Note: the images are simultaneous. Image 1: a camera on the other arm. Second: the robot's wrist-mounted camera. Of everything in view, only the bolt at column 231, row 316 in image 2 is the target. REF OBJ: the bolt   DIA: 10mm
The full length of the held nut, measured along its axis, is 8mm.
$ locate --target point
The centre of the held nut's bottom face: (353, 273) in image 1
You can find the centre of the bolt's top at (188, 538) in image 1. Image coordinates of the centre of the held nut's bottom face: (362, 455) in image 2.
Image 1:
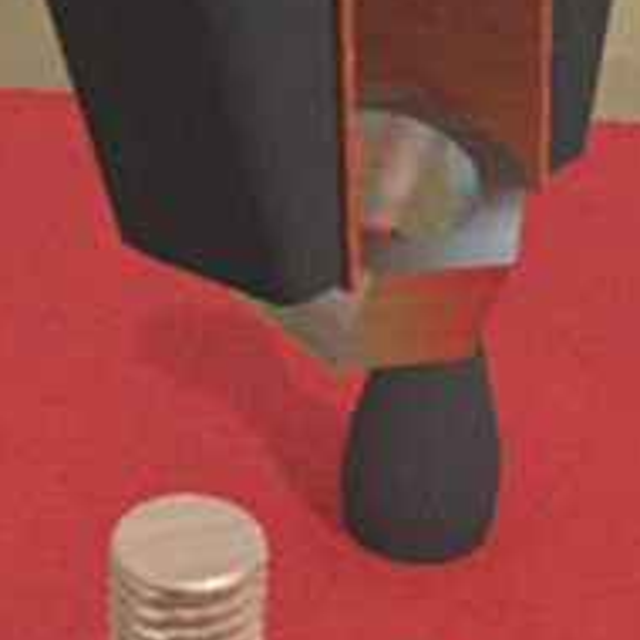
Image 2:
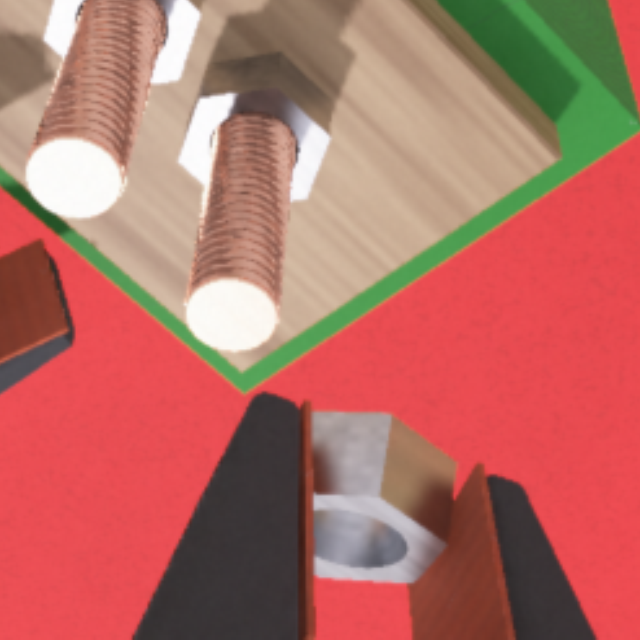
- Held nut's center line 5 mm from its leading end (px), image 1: (376, 215)
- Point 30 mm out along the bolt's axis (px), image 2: (199, 551)
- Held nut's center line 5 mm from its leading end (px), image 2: (354, 504)
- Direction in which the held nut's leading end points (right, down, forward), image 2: [0.18, -0.70, 0.69]
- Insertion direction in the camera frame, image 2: [0.05, -0.48, 0.87]
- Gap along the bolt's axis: 13 mm
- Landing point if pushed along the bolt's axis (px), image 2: (363, 362)
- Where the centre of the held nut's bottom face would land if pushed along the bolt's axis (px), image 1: (341, 443)

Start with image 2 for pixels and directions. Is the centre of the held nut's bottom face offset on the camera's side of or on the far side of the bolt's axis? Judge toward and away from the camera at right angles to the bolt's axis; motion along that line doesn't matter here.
Far side

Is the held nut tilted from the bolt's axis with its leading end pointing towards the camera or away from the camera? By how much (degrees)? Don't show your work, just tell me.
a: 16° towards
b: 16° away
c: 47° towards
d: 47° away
a

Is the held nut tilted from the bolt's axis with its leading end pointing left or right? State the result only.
Right
